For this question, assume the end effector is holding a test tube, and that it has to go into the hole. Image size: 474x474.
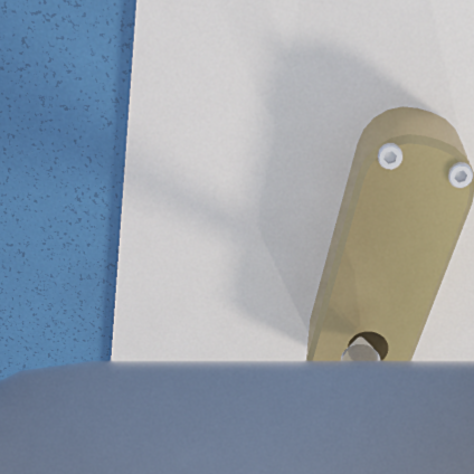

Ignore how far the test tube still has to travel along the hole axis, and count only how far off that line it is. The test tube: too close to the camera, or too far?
Too close
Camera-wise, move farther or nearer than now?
Farther
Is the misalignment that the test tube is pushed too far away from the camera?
No
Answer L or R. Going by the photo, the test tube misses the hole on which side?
L
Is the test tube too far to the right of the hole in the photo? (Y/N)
N
